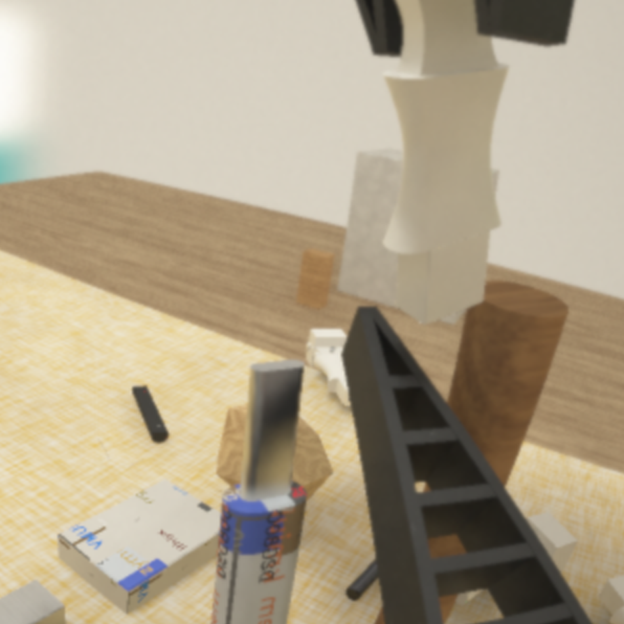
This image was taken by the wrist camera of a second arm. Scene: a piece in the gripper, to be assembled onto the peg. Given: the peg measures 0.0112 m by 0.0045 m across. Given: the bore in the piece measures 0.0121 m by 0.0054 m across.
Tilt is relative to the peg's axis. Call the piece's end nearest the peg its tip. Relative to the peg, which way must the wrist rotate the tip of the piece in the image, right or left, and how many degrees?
Left, 3 degrees
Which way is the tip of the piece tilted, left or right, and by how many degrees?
Right, 3 degrees
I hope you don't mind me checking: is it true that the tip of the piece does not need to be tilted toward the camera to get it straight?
No
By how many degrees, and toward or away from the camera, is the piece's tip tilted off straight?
16 degrees, away from the camera.
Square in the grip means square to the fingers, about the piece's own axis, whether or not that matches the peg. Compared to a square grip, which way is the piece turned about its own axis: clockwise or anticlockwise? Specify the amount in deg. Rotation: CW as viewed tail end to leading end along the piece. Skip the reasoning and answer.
Clockwise, 1°
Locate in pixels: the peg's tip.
(277, 365)
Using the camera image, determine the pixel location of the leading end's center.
(439, 304)
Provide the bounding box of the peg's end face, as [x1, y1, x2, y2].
[250, 359, 304, 371]
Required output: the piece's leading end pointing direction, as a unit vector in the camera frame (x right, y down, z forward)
[0.12, 0.91, 0.40]
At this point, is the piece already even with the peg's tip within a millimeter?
No
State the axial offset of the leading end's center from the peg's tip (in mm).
13 mm
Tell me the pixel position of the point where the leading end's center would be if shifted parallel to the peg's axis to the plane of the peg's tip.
(431, 368)
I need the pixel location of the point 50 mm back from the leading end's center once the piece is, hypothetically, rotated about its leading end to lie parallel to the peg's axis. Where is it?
(455, 37)
